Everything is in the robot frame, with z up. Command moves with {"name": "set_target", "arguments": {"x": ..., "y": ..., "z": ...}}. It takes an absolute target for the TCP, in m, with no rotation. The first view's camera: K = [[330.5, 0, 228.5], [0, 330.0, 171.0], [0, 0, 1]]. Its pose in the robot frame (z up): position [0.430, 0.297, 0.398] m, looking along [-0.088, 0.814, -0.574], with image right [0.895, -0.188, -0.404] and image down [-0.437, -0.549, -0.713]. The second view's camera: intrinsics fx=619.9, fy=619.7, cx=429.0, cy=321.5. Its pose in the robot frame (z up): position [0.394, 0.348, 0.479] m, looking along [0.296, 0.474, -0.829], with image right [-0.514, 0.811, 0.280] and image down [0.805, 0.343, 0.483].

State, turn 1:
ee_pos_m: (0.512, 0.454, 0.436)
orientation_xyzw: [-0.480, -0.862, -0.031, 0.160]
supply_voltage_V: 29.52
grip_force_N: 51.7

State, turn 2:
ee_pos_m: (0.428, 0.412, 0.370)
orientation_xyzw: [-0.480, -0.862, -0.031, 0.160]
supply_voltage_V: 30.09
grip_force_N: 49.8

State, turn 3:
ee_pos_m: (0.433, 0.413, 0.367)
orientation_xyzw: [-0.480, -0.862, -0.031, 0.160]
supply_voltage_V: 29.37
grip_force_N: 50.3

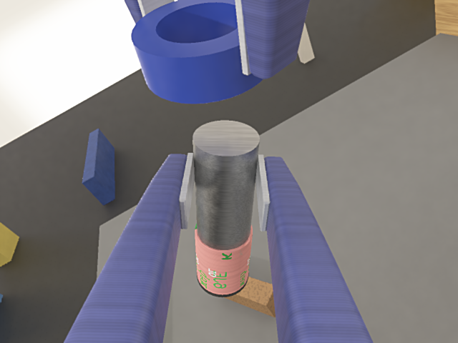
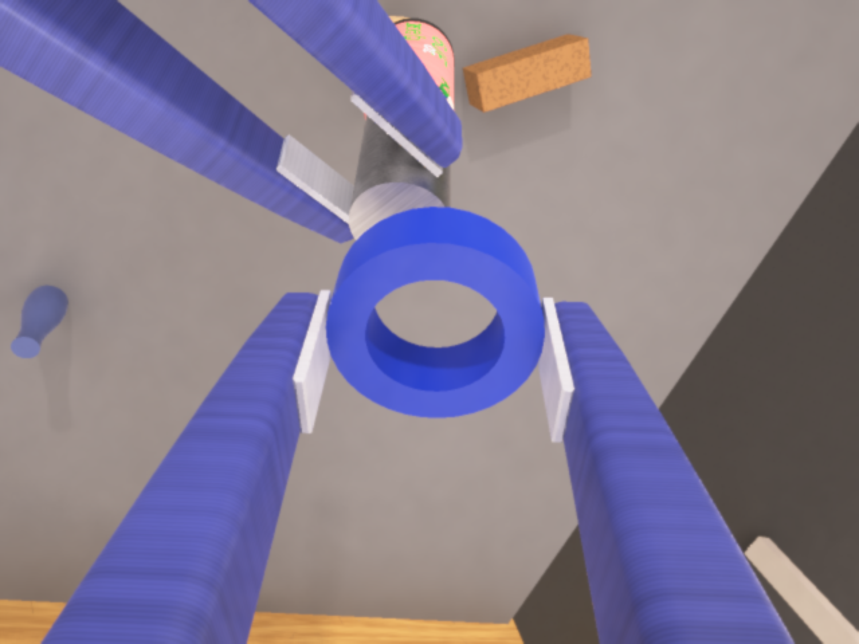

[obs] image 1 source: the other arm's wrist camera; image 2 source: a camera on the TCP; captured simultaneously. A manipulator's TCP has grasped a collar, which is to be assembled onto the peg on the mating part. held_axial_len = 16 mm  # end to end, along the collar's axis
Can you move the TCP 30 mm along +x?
{"name": "set_target", "arguments": {"x": 0.463, "y": 0.413, "z": 0.367}}
